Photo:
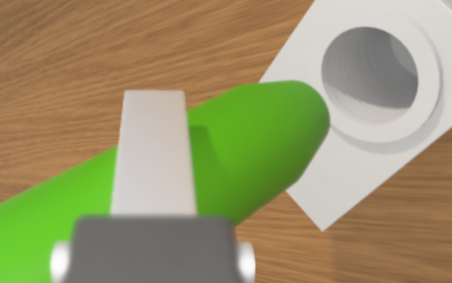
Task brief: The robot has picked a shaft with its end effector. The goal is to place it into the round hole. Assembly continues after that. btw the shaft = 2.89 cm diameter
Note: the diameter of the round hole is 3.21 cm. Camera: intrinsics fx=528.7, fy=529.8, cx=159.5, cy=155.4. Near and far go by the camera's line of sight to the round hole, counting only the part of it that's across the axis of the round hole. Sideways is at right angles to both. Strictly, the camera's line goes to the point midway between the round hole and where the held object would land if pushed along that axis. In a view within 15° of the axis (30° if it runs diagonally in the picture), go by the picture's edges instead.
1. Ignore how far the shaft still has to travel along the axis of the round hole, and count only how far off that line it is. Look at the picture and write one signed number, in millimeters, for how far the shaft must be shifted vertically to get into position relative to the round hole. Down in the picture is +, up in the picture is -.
+0.9 mm

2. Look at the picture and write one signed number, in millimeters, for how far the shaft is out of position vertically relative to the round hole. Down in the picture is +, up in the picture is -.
-0.9 mm

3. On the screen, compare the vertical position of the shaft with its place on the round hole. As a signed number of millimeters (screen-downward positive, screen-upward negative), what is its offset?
-0.9 mm
